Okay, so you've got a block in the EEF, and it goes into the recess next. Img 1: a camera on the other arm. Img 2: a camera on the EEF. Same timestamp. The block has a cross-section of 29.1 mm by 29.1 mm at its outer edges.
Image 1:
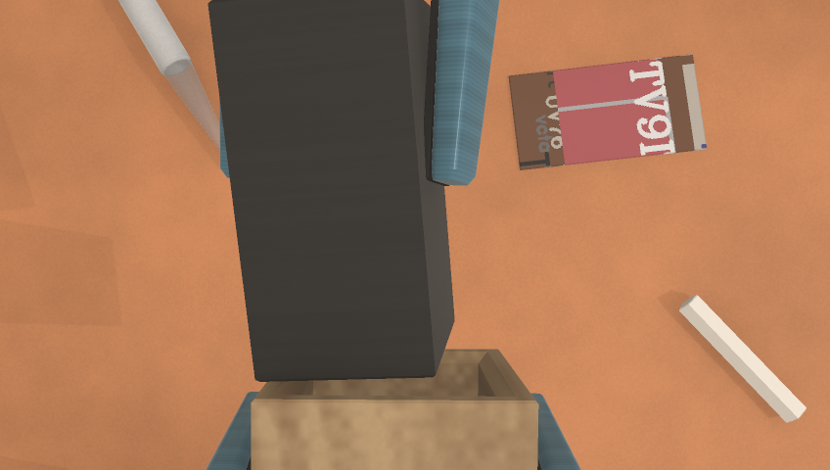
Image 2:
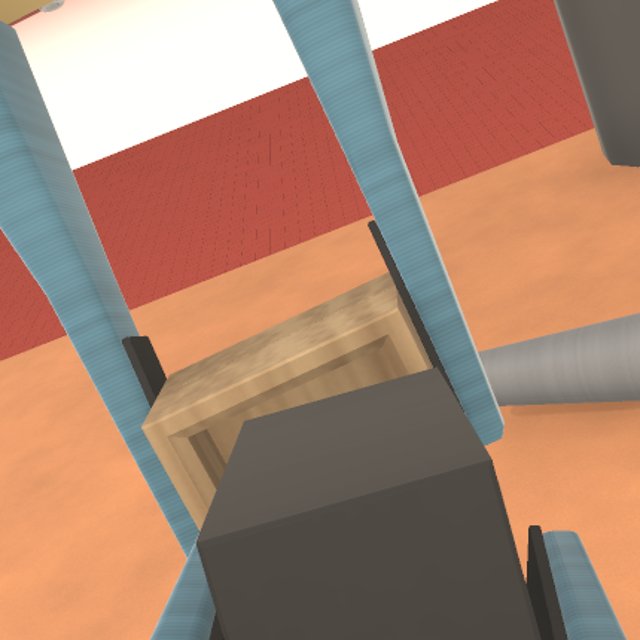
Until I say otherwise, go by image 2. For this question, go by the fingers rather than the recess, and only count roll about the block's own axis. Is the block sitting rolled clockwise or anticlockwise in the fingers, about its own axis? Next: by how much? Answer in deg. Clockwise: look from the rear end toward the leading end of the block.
15.5° anticlockwise
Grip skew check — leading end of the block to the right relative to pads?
No
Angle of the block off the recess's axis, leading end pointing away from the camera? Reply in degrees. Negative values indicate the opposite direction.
9.4
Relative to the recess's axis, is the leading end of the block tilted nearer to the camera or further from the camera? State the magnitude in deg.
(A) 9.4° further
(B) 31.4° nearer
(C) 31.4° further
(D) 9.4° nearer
A
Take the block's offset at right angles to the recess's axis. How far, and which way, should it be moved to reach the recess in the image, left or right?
5 mm left
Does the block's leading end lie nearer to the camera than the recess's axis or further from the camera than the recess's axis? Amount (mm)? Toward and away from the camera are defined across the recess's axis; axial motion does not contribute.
2 mm nearer
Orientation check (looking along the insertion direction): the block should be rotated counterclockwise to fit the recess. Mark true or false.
True
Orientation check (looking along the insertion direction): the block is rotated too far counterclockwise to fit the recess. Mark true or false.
False
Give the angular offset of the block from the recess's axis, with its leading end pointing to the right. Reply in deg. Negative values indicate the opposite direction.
-1.4
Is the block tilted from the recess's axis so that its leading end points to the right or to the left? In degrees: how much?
1.4° left
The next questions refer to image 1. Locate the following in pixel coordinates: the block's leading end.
[364, 350]
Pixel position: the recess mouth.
[395, 370]
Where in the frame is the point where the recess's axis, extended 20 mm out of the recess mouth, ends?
[397, 255]
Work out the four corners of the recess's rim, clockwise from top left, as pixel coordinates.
[313, 352], [478, 353], [501, 393], [289, 391]
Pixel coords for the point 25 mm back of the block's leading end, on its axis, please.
[350, 209]
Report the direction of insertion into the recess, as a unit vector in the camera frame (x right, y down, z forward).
[-0.01, 1.00, 0.03]
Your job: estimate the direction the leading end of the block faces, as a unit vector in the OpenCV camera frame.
[0.08, 0.98, 0.17]
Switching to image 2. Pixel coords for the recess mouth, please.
[331, 489]
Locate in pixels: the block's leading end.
[367, 487]
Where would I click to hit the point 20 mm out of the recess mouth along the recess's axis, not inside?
[326, 551]
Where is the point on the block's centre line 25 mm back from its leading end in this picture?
[373, 539]
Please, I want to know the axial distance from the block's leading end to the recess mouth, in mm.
3
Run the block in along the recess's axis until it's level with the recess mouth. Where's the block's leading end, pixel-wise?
[367, 478]
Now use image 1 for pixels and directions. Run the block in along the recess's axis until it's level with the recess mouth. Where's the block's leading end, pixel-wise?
[363, 368]
